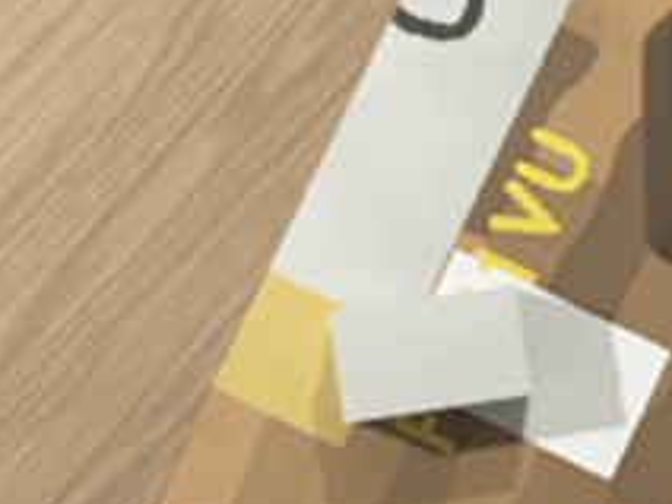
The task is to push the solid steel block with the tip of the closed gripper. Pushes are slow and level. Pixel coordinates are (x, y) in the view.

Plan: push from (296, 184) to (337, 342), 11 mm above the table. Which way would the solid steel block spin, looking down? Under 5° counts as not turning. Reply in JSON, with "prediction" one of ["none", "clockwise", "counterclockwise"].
{"prediction": "counterclockwise"}

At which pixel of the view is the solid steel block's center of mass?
(430, 353)

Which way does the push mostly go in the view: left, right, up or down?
down
